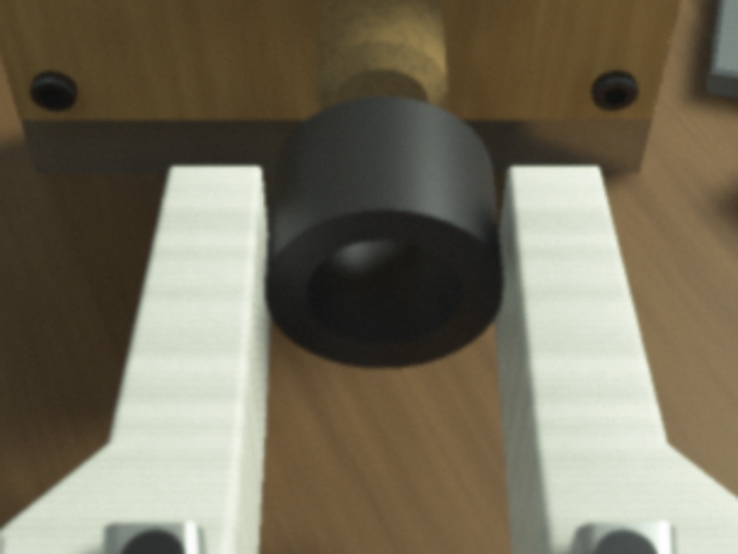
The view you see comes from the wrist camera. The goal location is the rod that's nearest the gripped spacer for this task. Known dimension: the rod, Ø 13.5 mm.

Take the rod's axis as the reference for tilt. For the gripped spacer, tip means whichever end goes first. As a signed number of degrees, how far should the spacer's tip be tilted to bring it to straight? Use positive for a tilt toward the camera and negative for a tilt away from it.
+4°
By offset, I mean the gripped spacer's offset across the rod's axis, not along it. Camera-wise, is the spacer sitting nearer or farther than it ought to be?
farther
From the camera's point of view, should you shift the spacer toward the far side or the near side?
The near side
